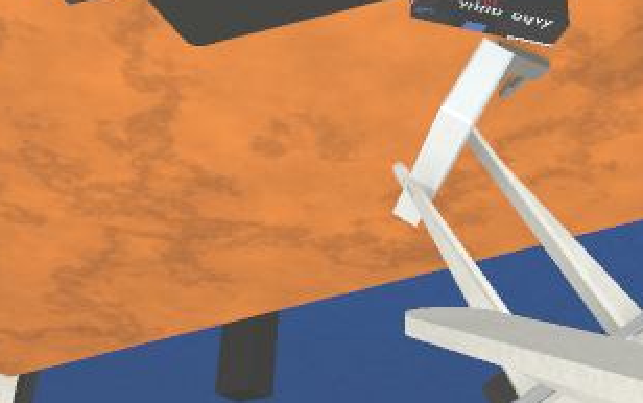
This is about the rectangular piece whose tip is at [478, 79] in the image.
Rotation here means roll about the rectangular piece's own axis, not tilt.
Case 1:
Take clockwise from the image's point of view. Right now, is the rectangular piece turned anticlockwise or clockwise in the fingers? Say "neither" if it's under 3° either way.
Anticlockwise
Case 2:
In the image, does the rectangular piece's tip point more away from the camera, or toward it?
Toward
